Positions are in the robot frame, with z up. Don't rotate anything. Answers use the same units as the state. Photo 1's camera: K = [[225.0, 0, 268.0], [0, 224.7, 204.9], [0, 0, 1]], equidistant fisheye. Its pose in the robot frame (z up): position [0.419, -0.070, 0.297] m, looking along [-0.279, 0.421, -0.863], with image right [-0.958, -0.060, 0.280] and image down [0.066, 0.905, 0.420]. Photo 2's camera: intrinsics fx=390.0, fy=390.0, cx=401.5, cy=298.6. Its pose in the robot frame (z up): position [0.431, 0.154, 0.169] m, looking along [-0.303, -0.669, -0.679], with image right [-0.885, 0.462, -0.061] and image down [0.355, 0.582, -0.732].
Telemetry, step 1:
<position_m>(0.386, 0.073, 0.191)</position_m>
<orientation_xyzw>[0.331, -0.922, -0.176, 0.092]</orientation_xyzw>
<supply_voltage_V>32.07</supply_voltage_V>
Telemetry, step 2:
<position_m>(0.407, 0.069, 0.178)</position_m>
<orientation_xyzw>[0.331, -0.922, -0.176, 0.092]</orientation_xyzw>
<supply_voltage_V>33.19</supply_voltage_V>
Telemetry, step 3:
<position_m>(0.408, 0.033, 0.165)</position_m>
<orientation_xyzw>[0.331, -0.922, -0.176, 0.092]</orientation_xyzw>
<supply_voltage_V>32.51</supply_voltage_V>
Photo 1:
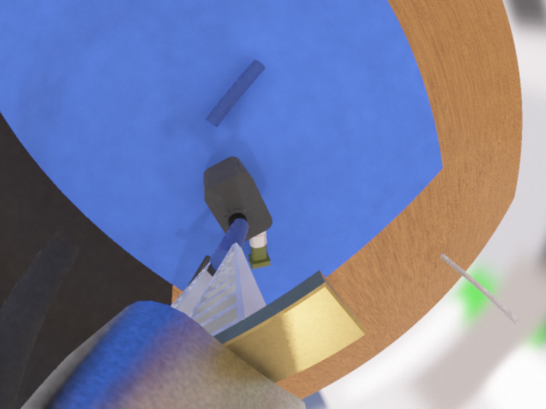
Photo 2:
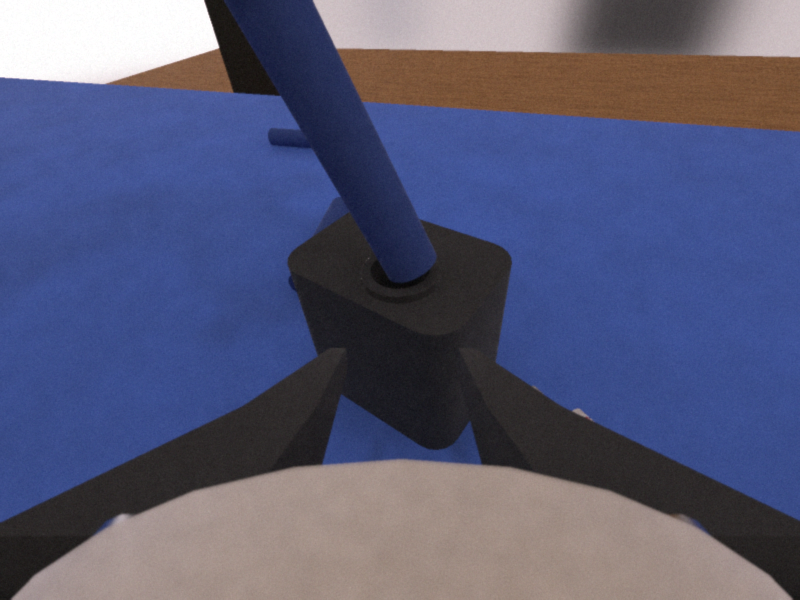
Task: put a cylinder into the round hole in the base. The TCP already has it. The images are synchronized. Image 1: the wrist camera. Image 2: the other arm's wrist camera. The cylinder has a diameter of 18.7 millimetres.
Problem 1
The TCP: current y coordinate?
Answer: 0.033 m

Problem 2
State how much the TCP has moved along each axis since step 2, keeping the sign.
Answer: (0.001, -0.036, -0.013)
